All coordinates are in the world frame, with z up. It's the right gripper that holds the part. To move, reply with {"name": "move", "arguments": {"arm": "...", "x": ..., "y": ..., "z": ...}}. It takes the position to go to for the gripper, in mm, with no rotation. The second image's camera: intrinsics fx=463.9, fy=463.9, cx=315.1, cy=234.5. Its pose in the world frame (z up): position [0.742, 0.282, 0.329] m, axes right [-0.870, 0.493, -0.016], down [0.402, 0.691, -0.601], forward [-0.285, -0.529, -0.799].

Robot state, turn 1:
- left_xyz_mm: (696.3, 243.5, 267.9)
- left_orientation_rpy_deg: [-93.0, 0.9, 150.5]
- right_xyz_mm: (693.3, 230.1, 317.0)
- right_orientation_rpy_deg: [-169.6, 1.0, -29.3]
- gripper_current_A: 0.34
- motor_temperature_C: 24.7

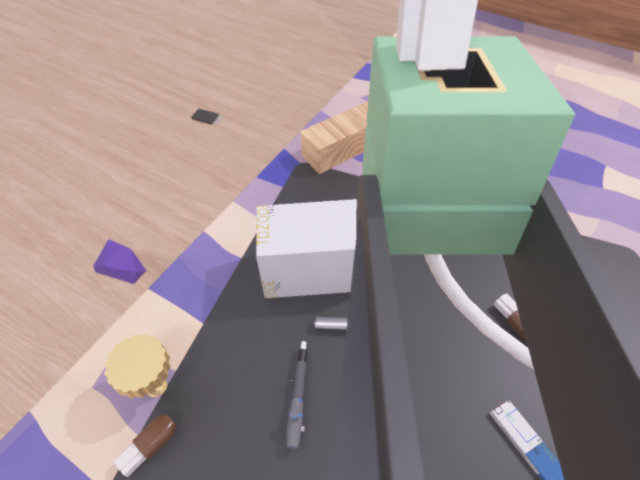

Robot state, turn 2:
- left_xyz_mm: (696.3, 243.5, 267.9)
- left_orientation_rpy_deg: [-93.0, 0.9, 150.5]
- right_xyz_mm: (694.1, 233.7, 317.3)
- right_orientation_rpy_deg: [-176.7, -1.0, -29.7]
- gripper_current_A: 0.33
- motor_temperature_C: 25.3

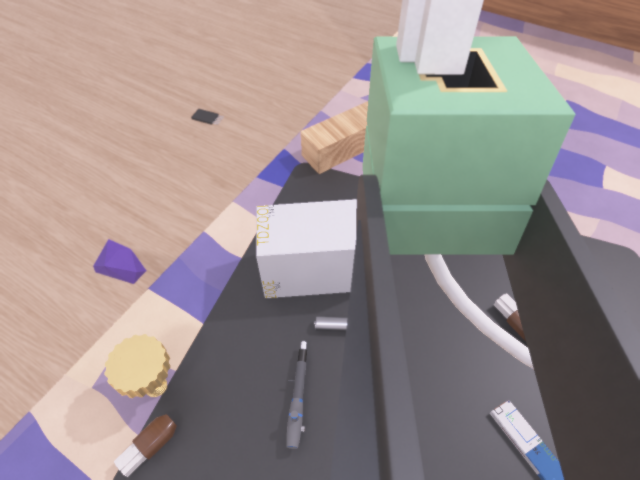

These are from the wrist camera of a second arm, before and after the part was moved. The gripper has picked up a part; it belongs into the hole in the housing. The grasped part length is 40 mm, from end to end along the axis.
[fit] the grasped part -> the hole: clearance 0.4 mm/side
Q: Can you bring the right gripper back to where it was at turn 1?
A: {"name": "move", "arguments": {"arm": "right", "x": 693.3, "y": 230.1, "z": 317.0}}

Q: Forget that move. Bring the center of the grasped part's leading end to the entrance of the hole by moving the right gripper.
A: {"name": "move", "arguments": {"arm": "right", "x": 692.5, "y": 238.5, "z": 317.1}}
